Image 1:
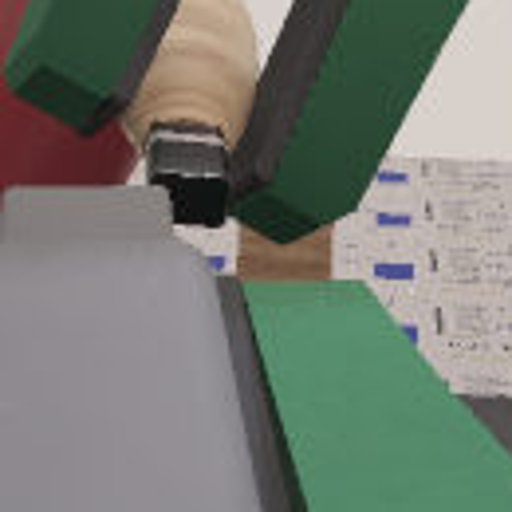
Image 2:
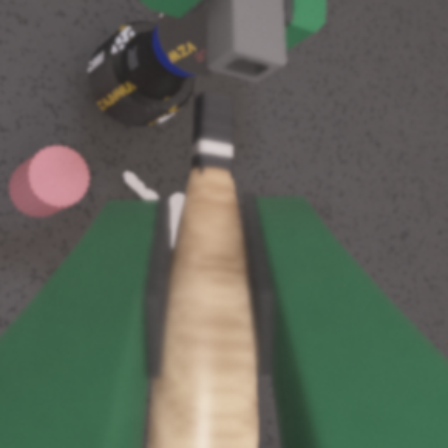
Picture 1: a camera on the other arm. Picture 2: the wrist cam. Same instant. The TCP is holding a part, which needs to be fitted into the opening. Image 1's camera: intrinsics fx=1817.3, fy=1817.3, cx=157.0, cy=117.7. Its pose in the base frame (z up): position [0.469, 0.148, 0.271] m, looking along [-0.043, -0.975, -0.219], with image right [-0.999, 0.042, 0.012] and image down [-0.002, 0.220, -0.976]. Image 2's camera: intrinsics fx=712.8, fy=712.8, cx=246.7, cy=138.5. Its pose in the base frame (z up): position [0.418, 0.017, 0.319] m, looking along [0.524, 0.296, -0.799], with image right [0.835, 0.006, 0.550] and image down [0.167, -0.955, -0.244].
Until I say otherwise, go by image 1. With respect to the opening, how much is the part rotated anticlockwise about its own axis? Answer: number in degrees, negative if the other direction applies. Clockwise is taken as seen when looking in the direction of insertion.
6
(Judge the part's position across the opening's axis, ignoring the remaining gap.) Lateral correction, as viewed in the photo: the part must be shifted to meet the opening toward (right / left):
Left
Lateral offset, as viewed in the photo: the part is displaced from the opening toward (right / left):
Right
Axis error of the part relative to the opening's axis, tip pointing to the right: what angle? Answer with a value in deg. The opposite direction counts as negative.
-2
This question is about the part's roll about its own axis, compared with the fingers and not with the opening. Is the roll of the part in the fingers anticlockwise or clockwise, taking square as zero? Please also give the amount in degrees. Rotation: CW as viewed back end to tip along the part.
26° clockwise
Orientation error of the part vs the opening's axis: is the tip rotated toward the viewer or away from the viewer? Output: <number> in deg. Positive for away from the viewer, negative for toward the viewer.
-1
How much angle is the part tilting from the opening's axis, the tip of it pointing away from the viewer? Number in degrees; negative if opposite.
-1
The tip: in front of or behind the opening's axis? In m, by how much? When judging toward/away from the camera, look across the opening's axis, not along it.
0.0001 m in front
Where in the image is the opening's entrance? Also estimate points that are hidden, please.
(86, 249)
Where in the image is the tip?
(188, 200)
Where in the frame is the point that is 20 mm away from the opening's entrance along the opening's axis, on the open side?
(85, 140)
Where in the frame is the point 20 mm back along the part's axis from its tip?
(181, 109)
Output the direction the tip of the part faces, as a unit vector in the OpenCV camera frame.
[0.01, 0.26, -0.96]
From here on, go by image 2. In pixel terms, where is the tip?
(213, 98)
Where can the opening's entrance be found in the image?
(246, 67)
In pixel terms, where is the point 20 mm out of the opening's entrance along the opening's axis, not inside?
(251, 209)
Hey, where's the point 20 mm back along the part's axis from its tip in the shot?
(209, 251)
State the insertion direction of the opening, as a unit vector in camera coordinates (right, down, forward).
[-0.03, -0.94, 0.34]
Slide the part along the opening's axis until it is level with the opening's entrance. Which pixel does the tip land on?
(213, 56)
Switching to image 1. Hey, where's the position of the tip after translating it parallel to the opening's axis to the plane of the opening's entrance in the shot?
(195, 236)
